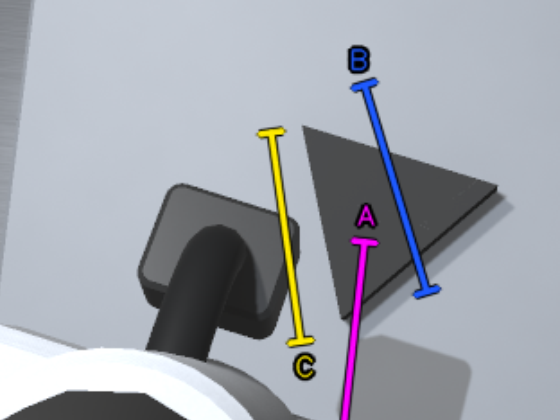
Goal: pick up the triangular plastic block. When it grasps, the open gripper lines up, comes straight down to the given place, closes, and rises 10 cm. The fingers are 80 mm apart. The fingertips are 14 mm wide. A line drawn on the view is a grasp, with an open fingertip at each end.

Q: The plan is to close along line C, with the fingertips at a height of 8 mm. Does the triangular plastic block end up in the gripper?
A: No
